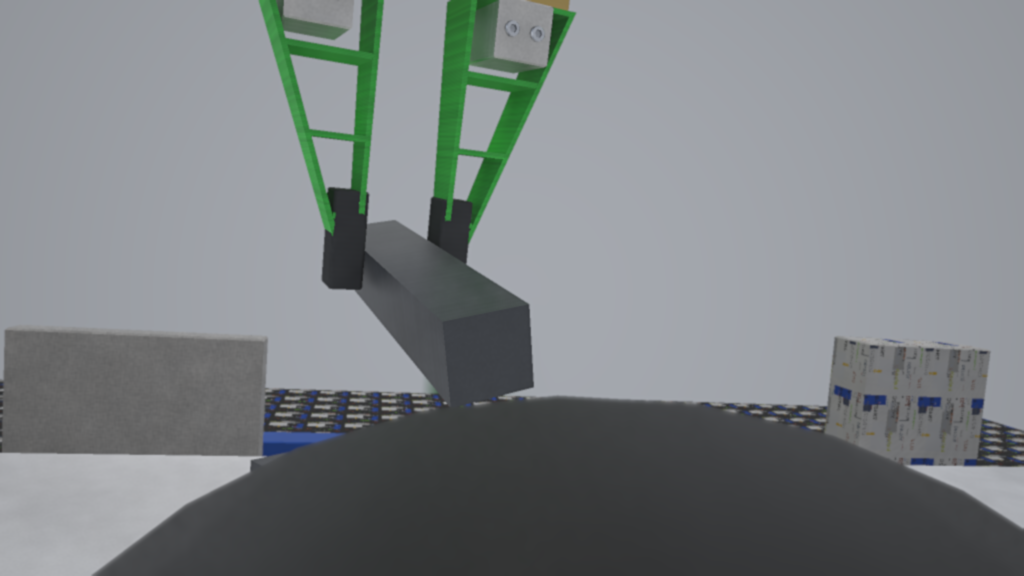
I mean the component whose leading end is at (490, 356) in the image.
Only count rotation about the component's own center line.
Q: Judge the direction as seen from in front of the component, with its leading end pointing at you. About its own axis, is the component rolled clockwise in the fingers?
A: no
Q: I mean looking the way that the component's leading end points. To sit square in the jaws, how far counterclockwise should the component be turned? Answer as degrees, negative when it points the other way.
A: 12
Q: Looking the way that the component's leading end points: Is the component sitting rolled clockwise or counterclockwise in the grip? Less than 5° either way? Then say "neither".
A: clockwise
